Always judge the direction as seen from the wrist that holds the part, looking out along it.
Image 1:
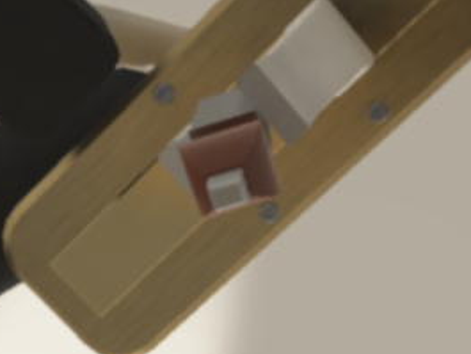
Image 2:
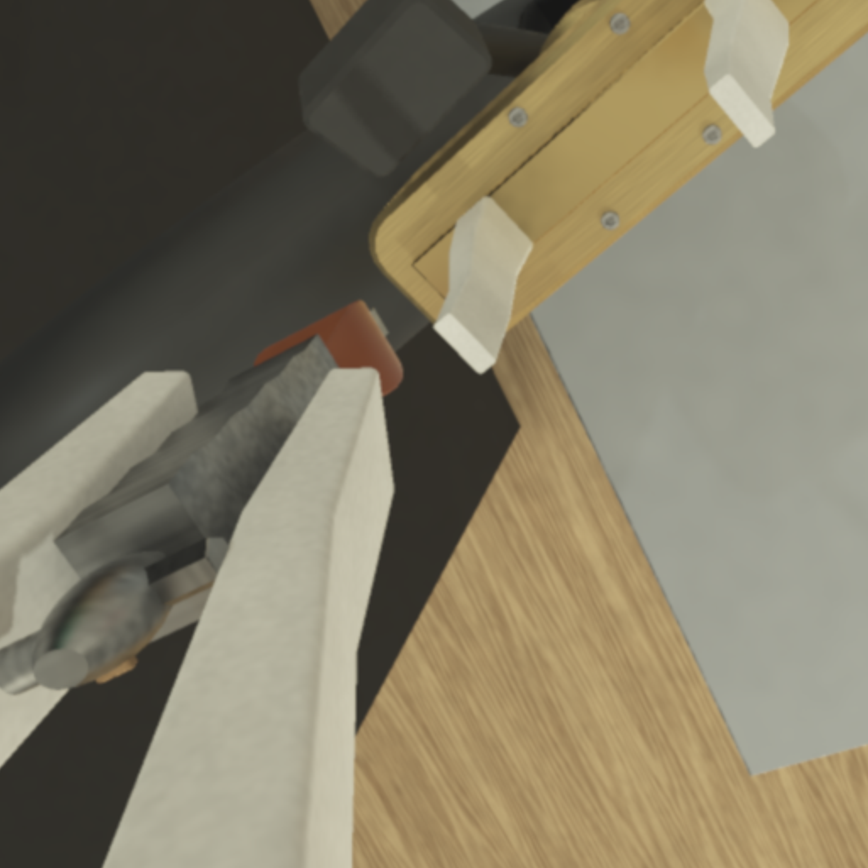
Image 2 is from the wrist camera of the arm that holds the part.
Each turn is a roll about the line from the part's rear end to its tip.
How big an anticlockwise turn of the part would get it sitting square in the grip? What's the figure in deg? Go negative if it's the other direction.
-26
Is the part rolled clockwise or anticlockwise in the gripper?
anticlockwise
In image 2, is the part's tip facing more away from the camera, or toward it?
away
